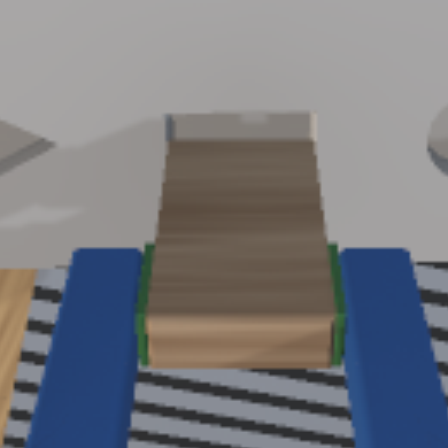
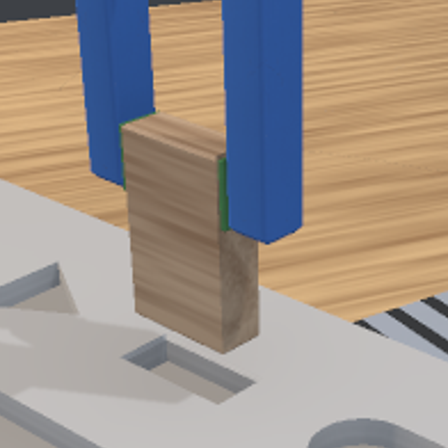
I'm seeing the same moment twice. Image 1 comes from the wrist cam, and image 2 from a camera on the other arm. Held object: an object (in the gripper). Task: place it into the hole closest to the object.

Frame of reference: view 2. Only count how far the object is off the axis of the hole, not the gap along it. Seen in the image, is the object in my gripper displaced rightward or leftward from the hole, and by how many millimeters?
Rightward, 1.8 mm

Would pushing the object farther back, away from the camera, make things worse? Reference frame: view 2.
Yes
